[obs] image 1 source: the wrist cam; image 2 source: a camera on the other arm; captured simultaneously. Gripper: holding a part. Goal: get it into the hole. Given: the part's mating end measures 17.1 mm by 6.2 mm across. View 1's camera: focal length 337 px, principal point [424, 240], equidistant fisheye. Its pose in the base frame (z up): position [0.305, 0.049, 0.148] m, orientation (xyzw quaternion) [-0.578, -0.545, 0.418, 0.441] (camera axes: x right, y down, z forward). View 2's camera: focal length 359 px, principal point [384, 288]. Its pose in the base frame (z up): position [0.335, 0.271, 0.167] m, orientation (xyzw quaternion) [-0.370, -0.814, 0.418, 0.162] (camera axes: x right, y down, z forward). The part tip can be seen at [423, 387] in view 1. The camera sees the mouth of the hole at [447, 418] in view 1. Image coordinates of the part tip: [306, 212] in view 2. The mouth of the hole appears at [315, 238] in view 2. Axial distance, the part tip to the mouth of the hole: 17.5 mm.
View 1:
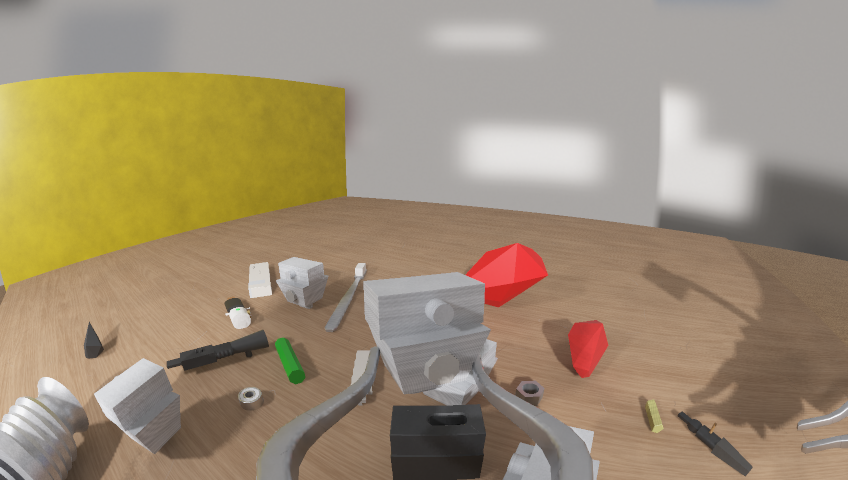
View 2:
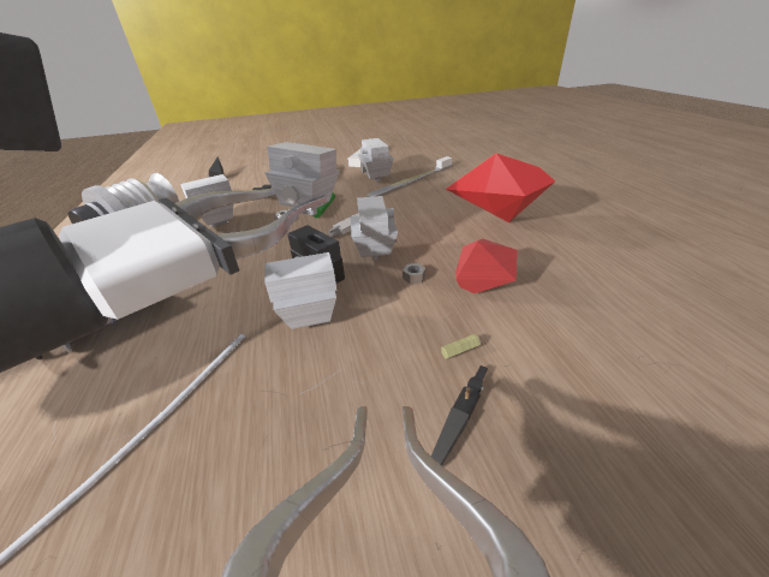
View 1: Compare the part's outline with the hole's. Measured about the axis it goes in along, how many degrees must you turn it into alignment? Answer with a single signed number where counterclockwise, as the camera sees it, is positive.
-23 degrees
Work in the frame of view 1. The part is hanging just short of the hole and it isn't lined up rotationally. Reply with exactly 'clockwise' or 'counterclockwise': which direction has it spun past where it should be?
counterclockwise
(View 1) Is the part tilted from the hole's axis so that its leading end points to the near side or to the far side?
near side
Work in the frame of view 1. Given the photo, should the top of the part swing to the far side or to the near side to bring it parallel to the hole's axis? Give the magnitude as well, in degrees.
near side, 8°
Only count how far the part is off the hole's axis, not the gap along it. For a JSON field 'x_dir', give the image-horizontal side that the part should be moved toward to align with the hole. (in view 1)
right
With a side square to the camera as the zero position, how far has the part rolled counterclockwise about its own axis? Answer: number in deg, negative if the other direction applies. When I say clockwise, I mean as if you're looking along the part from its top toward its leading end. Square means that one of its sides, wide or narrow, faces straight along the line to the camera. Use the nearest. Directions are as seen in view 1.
23
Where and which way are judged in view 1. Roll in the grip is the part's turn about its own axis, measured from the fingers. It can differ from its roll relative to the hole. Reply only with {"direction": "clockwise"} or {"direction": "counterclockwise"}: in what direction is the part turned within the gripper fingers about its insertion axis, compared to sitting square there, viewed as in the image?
{"direction": "counterclockwise"}
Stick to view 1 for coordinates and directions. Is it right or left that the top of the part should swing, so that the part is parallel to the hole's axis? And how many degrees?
0°
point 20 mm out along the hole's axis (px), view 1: [449, 385]
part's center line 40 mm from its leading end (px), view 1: [423, 298]
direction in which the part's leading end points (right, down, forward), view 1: [0.00, 0.99, 0.13]
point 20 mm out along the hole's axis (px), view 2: [311, 214]
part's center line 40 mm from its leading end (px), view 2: [302, 157]
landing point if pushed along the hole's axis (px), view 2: [310, 233]
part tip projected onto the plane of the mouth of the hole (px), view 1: [423, 416]
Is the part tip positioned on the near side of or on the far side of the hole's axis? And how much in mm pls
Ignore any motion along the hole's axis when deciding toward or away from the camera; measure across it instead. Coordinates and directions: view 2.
far side, 10.2 mm
